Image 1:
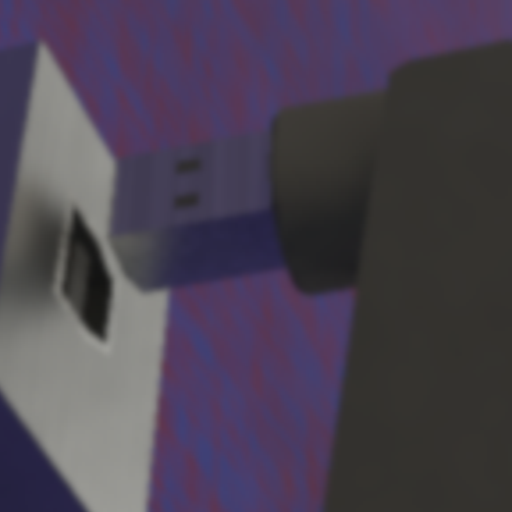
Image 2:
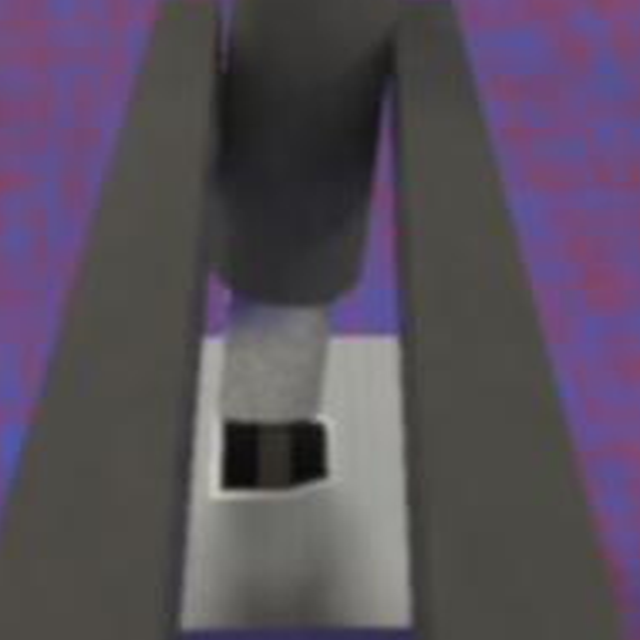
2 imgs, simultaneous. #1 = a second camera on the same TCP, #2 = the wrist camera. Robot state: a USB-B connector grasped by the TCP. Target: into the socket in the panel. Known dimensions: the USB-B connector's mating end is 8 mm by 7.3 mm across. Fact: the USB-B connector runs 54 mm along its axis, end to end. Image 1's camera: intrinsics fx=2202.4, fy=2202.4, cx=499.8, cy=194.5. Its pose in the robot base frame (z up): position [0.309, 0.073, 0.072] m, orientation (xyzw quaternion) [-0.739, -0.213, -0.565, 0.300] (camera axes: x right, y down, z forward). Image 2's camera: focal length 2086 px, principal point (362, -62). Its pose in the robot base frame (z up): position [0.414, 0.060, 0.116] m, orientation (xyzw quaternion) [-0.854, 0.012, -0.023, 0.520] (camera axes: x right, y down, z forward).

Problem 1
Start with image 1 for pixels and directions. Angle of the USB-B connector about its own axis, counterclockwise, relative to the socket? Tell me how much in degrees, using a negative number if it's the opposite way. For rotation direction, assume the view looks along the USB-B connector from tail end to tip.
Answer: -1.7
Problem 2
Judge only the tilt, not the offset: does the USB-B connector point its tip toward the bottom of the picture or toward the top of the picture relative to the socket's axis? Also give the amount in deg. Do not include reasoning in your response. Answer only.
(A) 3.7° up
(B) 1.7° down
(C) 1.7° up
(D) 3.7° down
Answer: C
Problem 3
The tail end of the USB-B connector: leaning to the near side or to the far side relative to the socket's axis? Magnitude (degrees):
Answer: Far side, 5.2°
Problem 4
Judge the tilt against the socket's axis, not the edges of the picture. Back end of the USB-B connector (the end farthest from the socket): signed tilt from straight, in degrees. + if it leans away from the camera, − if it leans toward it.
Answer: 5.2°
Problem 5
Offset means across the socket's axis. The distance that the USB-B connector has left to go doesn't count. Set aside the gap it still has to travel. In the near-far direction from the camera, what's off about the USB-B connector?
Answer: It's too far from the camera.
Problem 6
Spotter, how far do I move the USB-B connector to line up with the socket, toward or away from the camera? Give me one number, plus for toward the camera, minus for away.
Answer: +2.2 mm
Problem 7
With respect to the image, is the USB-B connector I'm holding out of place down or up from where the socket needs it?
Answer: up
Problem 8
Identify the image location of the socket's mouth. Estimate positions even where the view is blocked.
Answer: (88, 280)
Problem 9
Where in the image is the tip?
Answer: (125, 232)
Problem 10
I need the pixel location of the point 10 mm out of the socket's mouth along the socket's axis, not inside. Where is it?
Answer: (220, 252)
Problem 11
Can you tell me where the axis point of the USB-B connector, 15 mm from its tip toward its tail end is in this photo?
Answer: (329, 195)
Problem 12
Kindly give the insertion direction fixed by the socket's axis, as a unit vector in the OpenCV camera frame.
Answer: [-0.96, 0.20, 0.18]
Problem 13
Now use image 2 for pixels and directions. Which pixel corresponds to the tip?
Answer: (269, 390)
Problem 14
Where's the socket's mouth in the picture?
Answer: (274, 451)
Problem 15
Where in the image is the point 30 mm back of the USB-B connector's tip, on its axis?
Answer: (310, 23)
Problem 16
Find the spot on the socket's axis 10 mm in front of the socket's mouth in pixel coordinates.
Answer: (275, 339)
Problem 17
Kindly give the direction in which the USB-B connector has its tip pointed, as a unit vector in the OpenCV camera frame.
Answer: [-0.11, 0.90, 0.41]
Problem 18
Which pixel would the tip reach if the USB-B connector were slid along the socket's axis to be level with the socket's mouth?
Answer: (268, 418)
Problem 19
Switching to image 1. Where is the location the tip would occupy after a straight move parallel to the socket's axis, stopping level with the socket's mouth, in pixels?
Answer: (91, 240)
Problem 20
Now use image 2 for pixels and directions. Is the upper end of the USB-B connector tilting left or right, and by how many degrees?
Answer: Right, 4.9 degrees
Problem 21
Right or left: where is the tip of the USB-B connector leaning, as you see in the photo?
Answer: left
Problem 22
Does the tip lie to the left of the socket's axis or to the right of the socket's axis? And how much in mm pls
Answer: Left, 0.4 mm
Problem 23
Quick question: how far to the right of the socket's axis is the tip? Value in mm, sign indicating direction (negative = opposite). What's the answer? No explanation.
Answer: -0.4
